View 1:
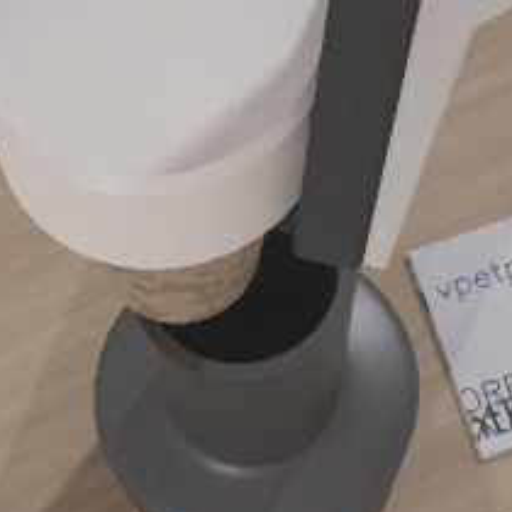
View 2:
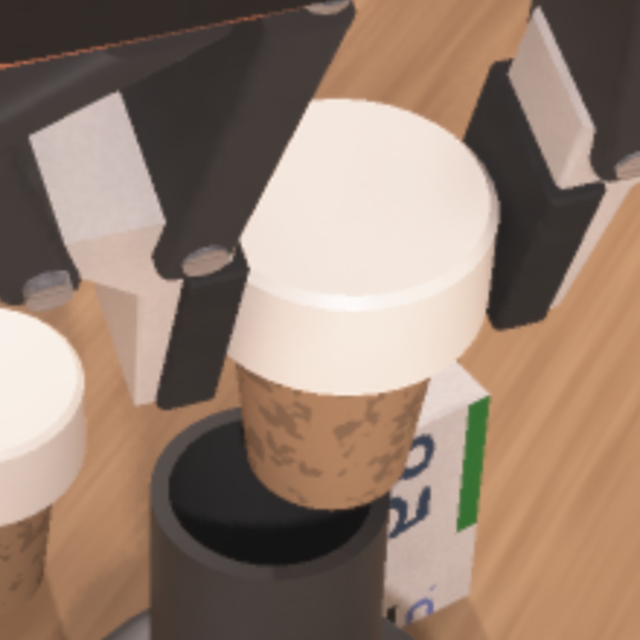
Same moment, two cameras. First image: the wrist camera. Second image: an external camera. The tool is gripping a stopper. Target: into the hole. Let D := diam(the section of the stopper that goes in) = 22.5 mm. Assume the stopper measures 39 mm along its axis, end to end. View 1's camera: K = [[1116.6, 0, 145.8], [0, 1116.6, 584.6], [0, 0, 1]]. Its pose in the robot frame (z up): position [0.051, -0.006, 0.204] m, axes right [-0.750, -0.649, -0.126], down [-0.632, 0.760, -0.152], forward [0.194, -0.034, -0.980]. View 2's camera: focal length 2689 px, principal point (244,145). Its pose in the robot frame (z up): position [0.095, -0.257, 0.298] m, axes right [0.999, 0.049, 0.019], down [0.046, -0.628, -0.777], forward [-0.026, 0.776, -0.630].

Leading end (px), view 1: (180,250)
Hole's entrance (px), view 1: (241,271)
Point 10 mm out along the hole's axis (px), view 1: (237,232)
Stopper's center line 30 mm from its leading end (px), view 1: (157,86)
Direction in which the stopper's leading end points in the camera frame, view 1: [0.10, 0.20, 0.97]
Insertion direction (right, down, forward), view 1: [0.13, 0.15, 0.98]
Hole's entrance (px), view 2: (270,489)
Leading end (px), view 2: (327,447)
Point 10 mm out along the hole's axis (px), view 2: (272,425)
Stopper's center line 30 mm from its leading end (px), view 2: (341,257)
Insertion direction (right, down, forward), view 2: [-0.02, 0.78, 0.63]
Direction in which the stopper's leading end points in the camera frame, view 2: [-0.03, 0.74, 0.67]
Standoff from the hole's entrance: 4 mm
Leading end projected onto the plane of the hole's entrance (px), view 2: (325,469)
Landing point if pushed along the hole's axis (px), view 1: (183,263)
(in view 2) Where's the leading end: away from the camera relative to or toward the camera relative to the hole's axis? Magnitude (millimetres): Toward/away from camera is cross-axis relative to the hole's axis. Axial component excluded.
Away, 3 mm
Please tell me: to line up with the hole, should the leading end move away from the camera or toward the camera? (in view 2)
Toward
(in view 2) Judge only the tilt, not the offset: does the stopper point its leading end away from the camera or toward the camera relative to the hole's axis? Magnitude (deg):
Away, 3 degrees
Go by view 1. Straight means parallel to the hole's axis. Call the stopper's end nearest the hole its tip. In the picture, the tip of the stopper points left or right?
left
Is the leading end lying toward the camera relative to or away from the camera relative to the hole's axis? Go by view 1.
Away
